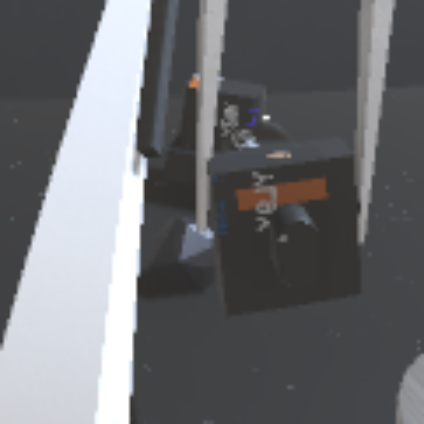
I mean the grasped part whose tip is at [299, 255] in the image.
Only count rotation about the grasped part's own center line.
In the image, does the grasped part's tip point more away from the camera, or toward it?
Toward

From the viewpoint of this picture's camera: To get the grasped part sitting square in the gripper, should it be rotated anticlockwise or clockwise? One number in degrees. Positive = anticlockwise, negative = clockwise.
-14

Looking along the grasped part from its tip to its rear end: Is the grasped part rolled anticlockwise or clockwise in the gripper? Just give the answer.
Anticlockwise
